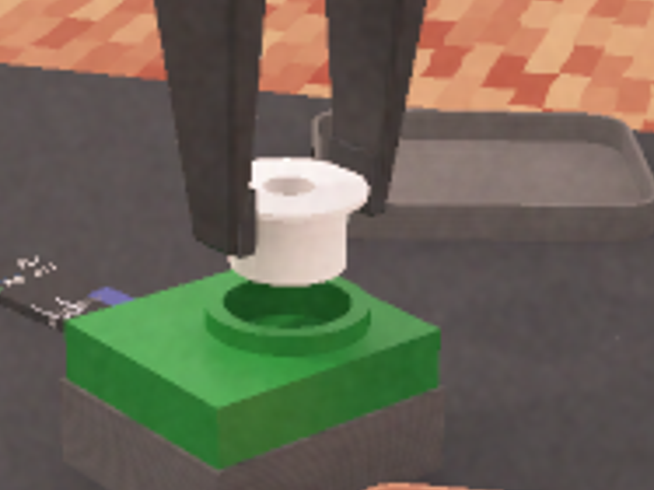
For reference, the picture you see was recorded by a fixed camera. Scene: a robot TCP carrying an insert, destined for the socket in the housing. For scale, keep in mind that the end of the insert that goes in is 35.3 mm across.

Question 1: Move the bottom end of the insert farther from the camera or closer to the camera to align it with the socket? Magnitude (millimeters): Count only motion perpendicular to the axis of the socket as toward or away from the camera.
Unclear from this view: somewhere between 3.0 mm closer and 9.0 mm farther. I'd look again from closer, or from another side.
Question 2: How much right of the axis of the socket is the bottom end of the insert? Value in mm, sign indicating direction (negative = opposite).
0.0
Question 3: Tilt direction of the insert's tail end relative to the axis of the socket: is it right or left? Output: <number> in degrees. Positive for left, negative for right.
0
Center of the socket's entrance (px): x=287, y=301
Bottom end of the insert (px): x=288, y=262
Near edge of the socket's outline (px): x=287, y=328
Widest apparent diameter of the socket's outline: 129 px
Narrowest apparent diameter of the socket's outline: 52 px
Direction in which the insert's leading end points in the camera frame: [-0.04, 0.89, 0.45]
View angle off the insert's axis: 67°
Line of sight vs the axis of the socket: 66°
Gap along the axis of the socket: 13.0 mm
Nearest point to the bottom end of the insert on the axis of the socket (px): x=288, y=262
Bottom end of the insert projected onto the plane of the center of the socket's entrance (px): x=287, y=301
